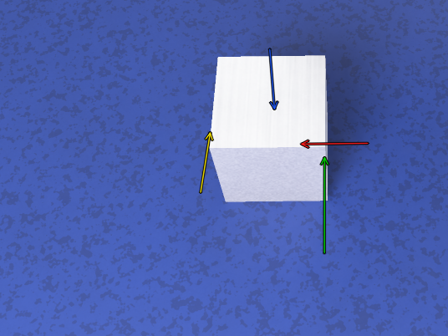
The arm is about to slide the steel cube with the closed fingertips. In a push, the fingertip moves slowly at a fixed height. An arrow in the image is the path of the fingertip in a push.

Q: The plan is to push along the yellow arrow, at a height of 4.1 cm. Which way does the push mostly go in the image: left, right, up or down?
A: up

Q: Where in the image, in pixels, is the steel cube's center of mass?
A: (274, 130)

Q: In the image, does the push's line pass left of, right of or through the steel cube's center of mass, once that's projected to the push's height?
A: Left of it

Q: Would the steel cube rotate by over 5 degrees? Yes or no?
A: Yes
